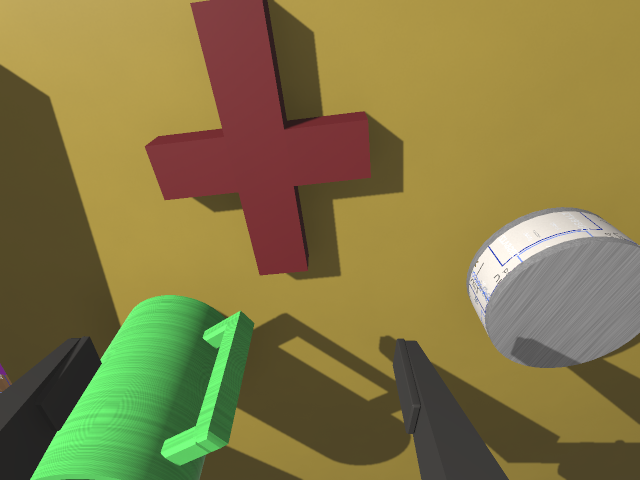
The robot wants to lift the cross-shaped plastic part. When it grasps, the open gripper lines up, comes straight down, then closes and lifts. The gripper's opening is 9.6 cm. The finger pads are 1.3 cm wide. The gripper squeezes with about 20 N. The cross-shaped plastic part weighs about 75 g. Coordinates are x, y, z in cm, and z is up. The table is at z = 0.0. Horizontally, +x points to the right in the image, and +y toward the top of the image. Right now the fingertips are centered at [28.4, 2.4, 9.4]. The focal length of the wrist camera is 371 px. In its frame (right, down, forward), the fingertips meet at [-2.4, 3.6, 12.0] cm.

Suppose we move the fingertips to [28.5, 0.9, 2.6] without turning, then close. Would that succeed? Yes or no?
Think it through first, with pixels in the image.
Open fingertips: [177, 264] and [369, 265]
Their height above the table: 2.6 cm
Way in: clear.
Between the pads: nothing. They close 1.0 cm short of it.
Answer: No
